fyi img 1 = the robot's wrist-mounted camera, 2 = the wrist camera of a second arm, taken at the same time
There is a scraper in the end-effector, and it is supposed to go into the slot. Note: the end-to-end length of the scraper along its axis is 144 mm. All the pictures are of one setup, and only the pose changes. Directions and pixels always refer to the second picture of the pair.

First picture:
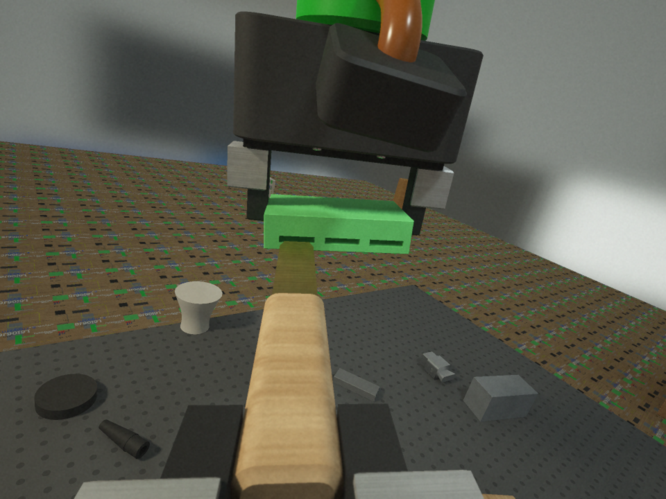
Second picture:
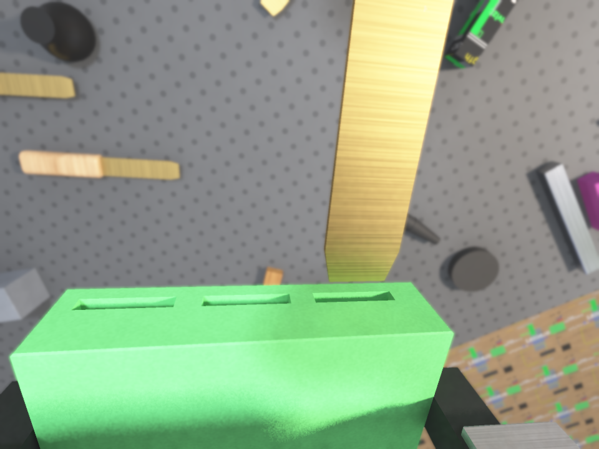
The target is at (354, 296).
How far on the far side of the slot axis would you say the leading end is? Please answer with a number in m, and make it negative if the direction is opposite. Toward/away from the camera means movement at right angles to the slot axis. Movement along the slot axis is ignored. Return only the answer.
0.0000
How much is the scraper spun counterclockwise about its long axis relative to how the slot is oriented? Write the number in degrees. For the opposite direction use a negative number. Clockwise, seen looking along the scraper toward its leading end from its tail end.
0.0
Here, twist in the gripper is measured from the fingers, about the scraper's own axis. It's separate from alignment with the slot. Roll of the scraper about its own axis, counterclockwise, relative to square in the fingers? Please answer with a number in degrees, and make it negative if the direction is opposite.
0.0
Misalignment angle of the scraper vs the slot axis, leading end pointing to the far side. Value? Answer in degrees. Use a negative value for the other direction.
0.0
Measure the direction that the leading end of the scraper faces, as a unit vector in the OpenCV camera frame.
[-0.08, 0.92, 0.38]

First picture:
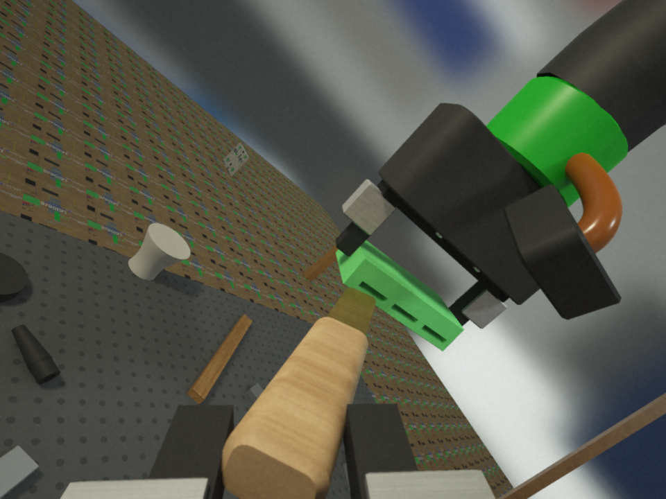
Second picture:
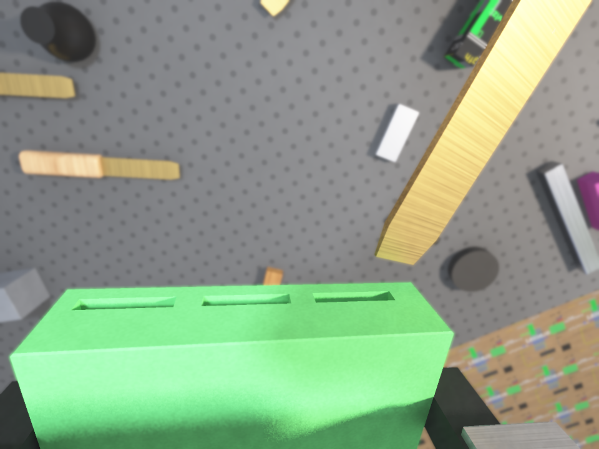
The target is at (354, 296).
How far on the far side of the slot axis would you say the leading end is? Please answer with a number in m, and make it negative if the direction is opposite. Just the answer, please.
0.0051
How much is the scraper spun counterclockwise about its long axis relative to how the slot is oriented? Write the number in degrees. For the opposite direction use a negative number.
16.8
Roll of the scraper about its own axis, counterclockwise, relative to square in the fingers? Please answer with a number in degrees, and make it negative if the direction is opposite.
-19.1
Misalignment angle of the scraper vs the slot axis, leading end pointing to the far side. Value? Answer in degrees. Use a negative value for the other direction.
-8.8
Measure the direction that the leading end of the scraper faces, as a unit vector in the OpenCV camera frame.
[-0.42, 0.85, 0.30]

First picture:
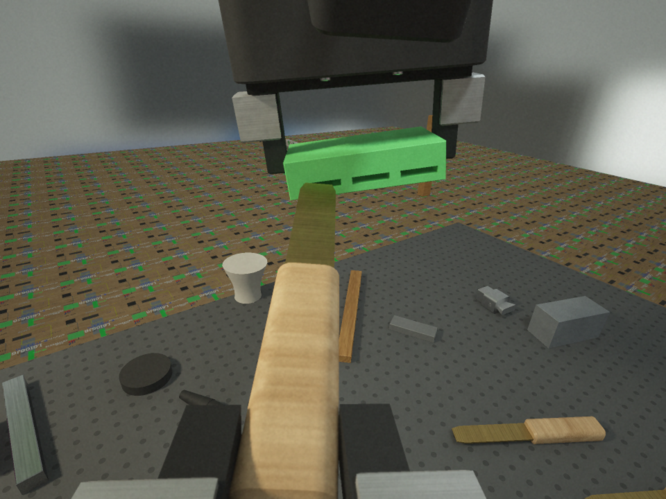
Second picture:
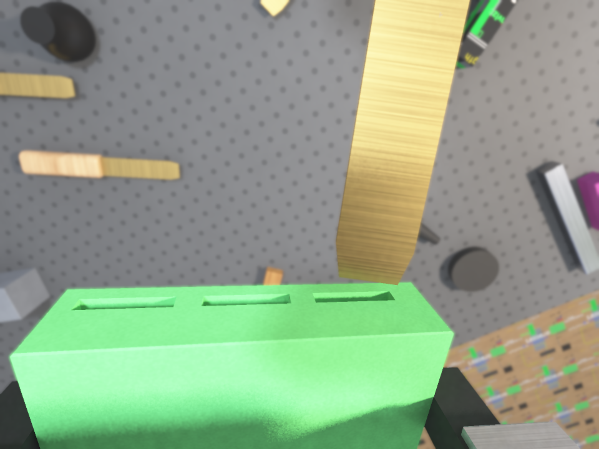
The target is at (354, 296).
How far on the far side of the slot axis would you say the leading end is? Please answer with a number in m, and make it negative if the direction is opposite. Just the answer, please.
-0.0014
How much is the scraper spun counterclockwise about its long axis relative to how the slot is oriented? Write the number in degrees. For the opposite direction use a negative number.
-11.9
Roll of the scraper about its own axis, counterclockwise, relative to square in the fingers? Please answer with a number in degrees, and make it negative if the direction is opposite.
0.6
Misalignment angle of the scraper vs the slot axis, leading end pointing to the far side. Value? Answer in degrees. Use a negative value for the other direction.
-9.8
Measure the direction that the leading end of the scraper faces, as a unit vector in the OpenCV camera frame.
[-0.13, 0.96, 0.23]

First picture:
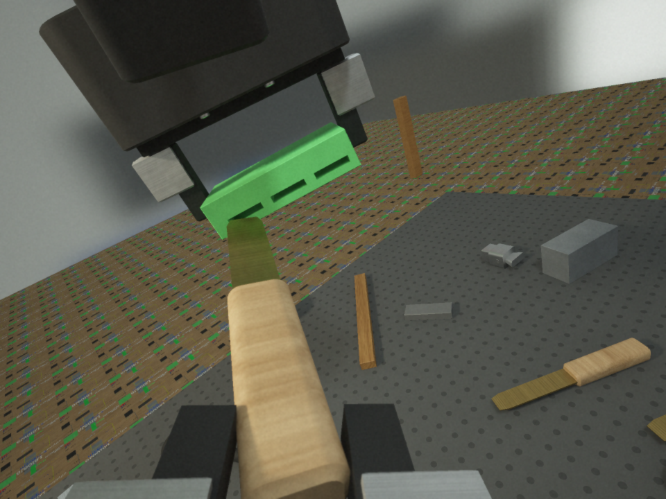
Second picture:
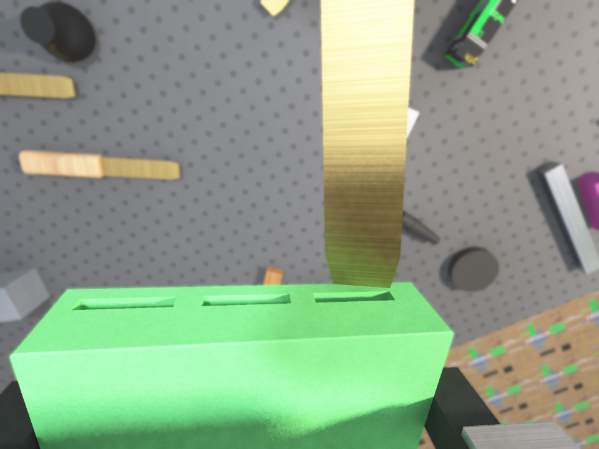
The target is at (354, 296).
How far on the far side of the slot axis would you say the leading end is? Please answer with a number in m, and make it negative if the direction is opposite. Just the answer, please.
0.0018
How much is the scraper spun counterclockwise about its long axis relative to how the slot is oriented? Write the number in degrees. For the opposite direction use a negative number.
-23.2
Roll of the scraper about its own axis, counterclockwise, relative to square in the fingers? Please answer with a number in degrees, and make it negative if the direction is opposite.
7.5
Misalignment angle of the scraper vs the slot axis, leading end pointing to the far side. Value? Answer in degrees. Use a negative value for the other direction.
-5.3
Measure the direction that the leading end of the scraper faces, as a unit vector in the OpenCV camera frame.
[0.03, 0.96, 0.27]

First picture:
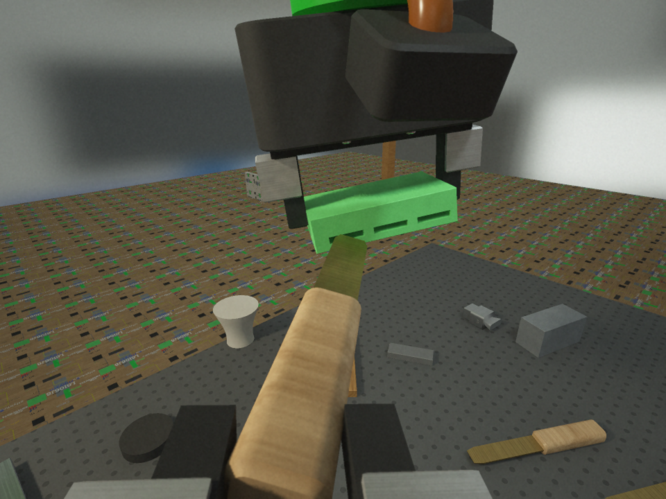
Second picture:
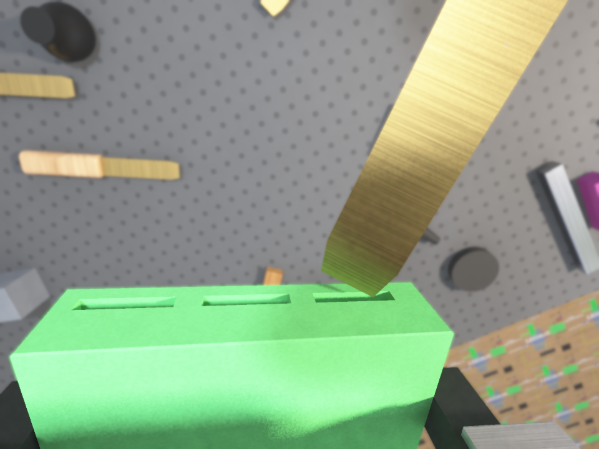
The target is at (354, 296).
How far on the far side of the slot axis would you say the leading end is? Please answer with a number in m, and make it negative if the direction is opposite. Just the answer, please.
-0.0009
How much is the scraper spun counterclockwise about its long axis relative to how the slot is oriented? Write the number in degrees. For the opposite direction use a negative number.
-23.5
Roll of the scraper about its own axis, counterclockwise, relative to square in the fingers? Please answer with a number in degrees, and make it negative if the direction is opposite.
-9.0
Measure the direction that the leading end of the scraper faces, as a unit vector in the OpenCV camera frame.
[-0.39, 0.85, 0.36]
